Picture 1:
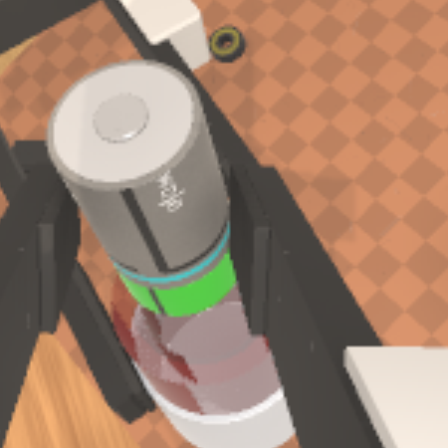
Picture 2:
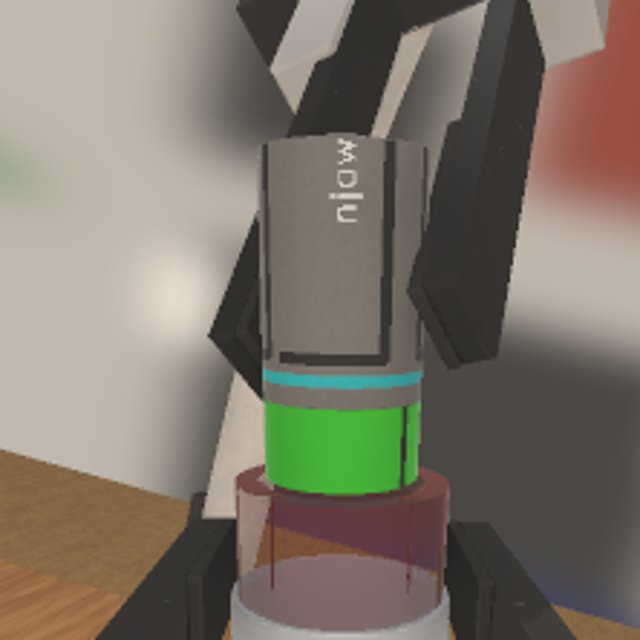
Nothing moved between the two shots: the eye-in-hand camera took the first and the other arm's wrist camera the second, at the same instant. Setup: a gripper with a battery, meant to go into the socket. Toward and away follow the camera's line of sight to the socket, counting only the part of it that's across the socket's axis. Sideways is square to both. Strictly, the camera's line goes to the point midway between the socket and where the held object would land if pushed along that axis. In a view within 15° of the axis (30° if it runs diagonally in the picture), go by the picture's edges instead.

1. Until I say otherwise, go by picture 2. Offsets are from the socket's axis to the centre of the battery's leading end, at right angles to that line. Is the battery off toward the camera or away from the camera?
toward the camera
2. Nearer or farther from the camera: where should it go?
farther
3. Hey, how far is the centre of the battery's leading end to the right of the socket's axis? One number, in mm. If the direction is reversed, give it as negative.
-0.2
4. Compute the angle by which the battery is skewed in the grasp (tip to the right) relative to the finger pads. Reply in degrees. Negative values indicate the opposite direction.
-13
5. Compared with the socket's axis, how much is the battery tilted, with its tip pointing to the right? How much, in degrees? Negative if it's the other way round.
0
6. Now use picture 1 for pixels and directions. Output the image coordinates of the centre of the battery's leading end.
(181, 259)
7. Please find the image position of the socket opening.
(201, 293)
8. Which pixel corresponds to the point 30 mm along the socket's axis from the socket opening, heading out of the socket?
(171, 226)
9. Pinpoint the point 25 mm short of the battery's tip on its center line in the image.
(155, 199)
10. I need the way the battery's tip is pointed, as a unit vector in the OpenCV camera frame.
[0.23, 0.53, 0.82]
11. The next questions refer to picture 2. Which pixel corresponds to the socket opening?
(342, 479)
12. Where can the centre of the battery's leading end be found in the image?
(341, 476)
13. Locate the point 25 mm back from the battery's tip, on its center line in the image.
(342, 323)
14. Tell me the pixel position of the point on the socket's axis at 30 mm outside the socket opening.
(345, 306)
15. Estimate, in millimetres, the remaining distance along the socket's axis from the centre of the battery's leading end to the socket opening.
2.5 mm
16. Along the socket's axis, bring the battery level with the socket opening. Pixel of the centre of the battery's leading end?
(341, 490)
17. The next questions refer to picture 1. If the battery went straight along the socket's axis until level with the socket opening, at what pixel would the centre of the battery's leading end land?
(184, 264)
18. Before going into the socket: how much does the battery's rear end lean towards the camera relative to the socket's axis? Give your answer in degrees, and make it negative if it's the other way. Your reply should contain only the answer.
-1
